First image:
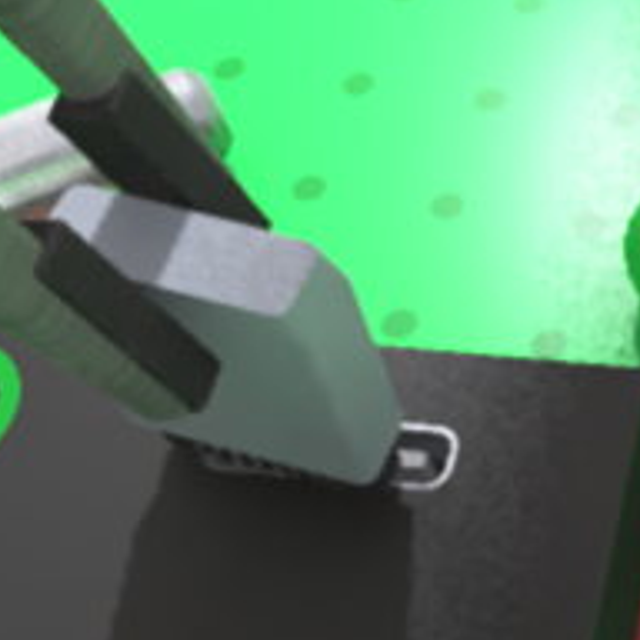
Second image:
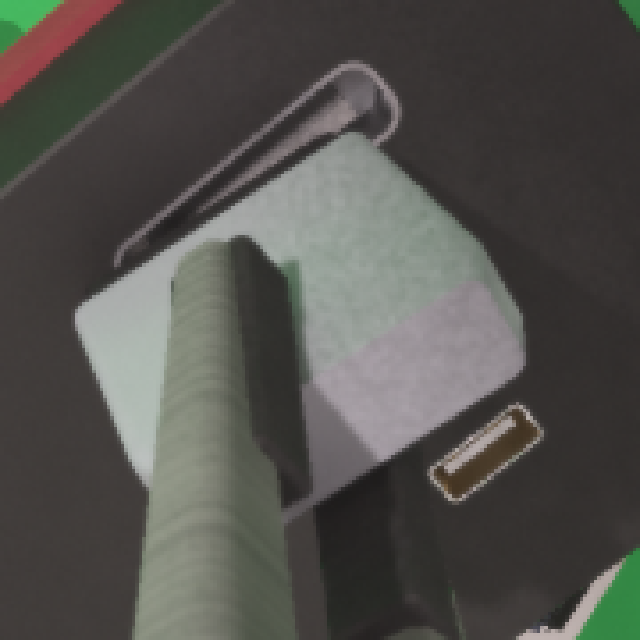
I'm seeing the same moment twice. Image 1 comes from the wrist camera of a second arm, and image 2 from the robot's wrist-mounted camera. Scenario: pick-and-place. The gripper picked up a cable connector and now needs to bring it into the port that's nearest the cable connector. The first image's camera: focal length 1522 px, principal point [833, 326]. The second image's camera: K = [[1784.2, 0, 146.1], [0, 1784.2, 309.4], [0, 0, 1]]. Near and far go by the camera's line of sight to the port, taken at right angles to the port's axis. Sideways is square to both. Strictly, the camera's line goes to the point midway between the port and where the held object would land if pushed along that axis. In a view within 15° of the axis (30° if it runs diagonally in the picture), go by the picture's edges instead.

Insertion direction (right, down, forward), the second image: [-0.12, -0.39, 0.91]
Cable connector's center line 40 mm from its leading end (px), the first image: [193, 282]
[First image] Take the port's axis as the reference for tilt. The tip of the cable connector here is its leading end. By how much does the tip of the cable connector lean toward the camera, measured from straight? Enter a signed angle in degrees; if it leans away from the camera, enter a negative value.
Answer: -4°
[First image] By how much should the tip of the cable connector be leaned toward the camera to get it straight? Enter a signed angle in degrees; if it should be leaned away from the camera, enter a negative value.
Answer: 4°
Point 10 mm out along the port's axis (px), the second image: [272, 221]
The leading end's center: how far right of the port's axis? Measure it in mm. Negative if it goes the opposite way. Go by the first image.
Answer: -5.2
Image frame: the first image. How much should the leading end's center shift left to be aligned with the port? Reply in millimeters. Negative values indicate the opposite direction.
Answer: -5.2
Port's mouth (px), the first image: [329, 448]
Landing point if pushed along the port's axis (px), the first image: [285, 451]
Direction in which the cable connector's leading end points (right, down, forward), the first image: [-0.05, 0.54, 0.84]
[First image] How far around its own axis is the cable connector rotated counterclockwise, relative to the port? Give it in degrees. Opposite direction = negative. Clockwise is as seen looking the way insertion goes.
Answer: -9
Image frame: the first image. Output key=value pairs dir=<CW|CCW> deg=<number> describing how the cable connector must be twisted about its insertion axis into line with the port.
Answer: dir=CCW deg=9
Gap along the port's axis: 1.5 mm
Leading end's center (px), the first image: [282, 446]
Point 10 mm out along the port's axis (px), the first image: [308, 410]
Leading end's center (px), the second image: [222, 236]
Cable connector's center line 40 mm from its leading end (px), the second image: [326, 388]
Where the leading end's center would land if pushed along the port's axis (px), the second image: [220, 232]
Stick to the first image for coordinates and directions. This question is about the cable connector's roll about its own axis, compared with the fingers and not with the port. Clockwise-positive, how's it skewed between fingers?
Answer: +9°
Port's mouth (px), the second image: [255, 189]
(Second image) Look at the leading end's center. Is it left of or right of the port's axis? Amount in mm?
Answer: Left, 5.4 mm
